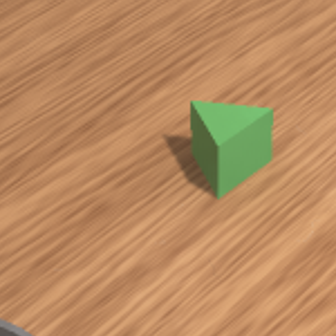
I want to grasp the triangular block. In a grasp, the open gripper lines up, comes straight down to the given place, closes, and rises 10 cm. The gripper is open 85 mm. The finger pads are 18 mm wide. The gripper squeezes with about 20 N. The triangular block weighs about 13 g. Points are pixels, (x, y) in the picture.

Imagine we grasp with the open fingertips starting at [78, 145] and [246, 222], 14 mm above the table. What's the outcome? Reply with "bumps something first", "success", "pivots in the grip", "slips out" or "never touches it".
never touches it
